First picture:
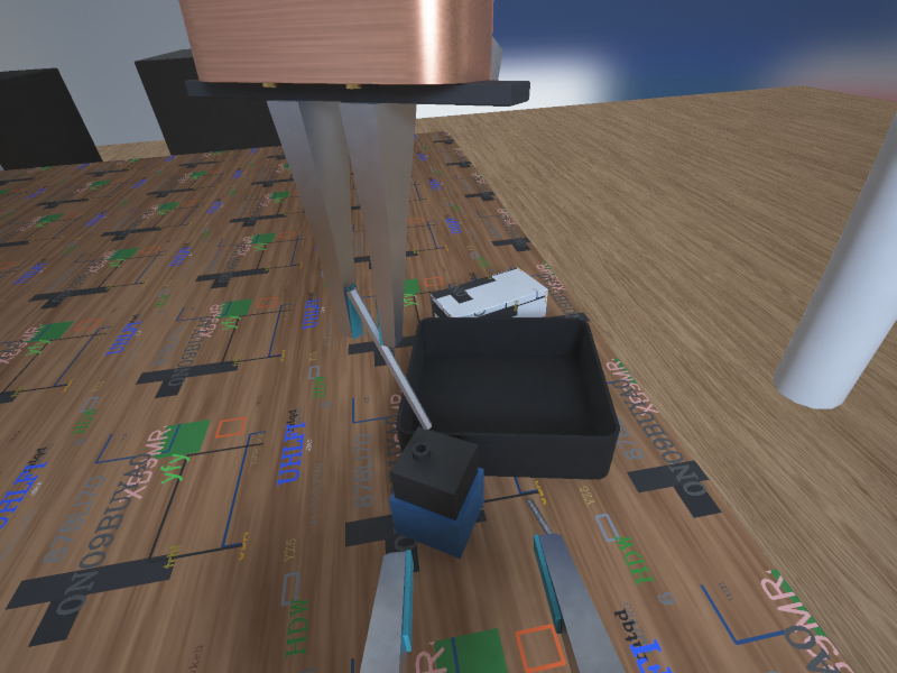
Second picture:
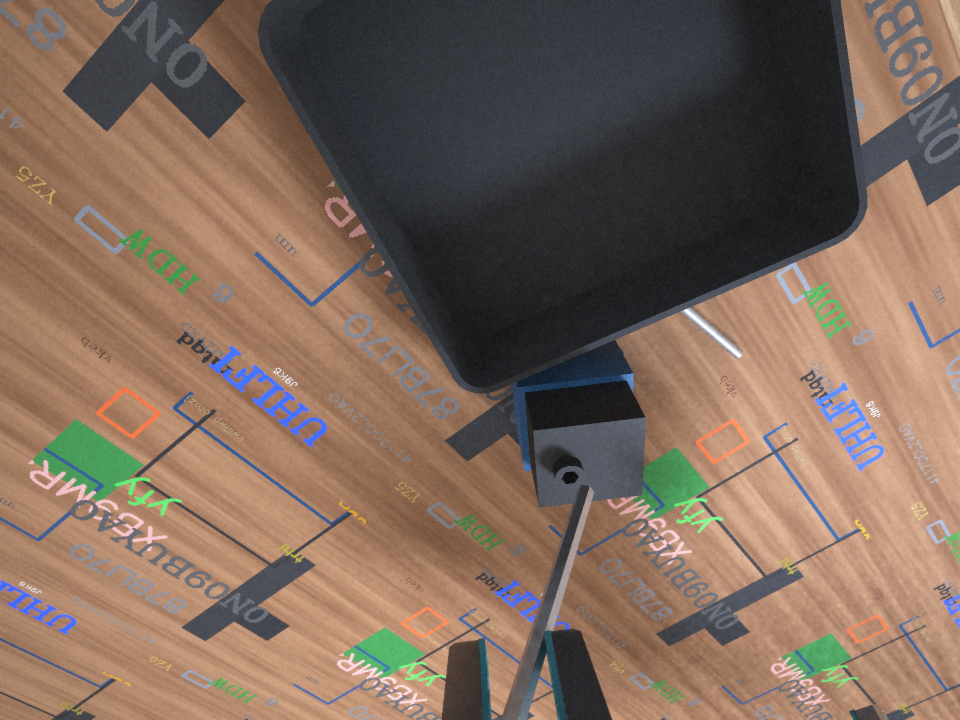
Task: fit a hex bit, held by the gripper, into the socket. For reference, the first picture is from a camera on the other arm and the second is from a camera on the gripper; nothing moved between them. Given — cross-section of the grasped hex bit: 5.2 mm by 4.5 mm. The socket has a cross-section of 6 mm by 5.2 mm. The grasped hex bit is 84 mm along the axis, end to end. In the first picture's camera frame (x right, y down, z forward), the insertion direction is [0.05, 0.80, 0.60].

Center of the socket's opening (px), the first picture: (421, 448)
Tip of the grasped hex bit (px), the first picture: (428, 427)
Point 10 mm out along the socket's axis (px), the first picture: (419, 436)
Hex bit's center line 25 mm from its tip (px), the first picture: (407, 390)
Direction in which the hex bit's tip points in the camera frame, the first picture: [0.40, 0.83, 0.39]
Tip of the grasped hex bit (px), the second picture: (586, 490)
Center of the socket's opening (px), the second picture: (570, 477)
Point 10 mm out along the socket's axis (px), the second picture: (575, 498)
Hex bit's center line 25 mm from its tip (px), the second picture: (567, 549)
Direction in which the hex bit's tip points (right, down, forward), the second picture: [0.35, -0.48, 0.80]
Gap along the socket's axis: 12.5 mm
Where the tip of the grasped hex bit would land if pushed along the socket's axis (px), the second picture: (578, 464)
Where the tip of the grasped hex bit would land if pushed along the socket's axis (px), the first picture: (429, 442)

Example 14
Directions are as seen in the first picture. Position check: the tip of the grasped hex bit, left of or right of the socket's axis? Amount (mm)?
5.2 mm right

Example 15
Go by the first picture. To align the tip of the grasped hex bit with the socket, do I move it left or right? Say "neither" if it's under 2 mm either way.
Left

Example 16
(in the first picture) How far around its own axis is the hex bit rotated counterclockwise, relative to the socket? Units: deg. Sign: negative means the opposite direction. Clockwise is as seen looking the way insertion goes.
0

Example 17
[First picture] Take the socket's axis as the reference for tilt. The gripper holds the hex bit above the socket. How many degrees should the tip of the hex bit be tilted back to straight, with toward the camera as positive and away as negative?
-14°

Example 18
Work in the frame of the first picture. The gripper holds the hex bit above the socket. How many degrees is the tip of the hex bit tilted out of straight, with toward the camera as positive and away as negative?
+14°

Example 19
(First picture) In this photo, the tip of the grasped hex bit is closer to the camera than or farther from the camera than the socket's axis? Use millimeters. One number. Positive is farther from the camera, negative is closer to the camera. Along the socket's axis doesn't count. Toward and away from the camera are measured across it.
3.1

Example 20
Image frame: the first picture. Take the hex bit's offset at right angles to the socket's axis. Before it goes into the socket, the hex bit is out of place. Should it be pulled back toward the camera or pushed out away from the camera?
Pulled back

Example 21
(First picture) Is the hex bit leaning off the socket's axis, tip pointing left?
No

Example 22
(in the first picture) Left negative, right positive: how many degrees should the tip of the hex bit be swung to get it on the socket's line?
-20°
